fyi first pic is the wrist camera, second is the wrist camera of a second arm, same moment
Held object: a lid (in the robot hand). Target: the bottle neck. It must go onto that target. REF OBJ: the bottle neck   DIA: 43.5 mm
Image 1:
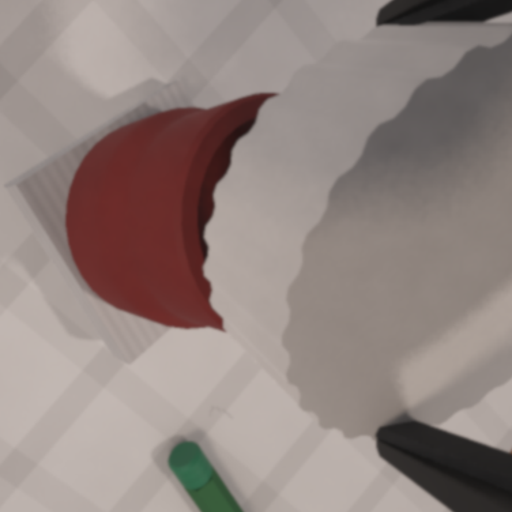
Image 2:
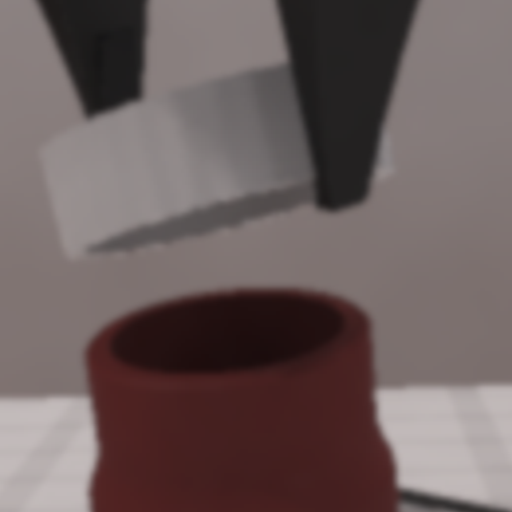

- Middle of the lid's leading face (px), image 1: [362, 216]
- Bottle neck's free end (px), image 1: [281, 217]
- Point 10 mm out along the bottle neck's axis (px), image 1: [331, 217]
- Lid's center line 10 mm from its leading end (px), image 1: [428, 245]
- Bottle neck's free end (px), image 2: [226, 331]
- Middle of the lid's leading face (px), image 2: [229, 214]
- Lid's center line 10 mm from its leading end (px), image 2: [212, 147]
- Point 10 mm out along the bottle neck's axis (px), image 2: [219, 267]
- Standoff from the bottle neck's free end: 17.2 mm
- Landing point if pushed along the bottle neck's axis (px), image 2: [240, 326]
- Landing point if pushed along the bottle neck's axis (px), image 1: [269, 217]
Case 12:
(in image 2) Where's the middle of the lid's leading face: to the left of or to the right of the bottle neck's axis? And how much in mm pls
2.1 mm right
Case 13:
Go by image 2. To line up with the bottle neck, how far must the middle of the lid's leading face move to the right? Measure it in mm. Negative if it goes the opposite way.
-2.1
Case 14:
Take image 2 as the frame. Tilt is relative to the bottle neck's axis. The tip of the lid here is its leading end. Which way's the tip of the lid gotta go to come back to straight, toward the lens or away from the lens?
Away
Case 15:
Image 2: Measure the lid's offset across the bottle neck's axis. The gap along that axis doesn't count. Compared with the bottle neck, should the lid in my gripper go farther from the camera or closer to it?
It should go closer to the camera.
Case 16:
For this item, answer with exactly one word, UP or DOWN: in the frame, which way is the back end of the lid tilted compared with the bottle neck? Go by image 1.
DOWN
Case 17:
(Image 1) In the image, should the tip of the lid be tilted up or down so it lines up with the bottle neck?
down
